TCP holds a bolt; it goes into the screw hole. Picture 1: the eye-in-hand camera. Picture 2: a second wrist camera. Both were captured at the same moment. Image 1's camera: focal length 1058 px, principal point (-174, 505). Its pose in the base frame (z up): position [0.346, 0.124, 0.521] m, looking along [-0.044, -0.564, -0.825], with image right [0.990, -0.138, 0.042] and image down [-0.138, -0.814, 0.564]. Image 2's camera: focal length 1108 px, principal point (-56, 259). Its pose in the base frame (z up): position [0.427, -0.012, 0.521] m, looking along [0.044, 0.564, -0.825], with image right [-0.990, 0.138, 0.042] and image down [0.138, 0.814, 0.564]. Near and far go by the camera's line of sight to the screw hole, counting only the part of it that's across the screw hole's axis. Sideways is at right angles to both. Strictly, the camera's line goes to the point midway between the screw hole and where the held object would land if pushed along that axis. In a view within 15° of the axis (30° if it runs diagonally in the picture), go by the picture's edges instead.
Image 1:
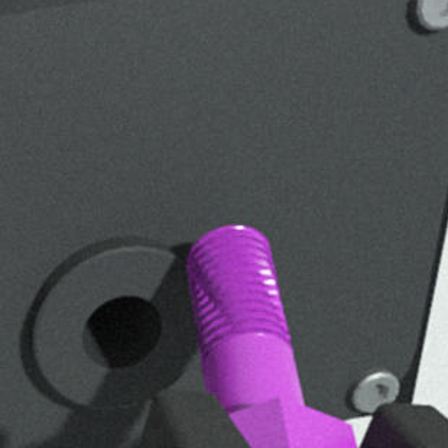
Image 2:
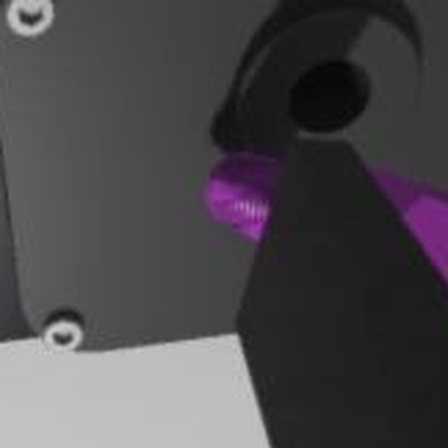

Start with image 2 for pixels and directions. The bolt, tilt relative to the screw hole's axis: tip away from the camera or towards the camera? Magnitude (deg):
away, 11°
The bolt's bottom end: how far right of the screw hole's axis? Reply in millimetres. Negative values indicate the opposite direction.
-15.5
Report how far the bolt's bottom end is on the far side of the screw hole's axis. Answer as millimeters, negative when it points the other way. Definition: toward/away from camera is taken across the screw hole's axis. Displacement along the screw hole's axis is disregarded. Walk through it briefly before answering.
Image 2: tip at (238, 187), screw hole at (329, 97)
Image 1: tip at (227, 255), screw hole at (121, 332)
Let g be the gap along the axis, d the offset away from image 2's camera, and s the offset to the right in image 2
s ≈ -15.5 mm
In image 2 it looks 2.8 mm out along the axis: 0.55 g + 0.83 d + 0.08 s = 2.8
In image 1 it looks -1.2 mm out along the axis: 0.51 g - 0.86 d - 0.01 s = -1.2
Solving: g = 2.6 mm, d = 3.1 mm
Answer: 3.1
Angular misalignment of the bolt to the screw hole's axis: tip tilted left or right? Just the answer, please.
left
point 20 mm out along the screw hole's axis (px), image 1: (168, 406)
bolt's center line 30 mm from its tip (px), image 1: (260, 436)
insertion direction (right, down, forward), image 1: [-0.04, -0.56, 0.82]
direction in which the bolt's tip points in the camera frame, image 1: [0.11, -0.80, 0.60]
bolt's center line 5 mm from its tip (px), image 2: (255, 195)
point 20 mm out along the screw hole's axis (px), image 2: (387, 175)
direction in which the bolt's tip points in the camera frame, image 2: [-0.18, -0.26, 0.95]
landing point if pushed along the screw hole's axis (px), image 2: (233, 177)
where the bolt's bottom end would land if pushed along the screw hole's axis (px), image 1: (220, 247)
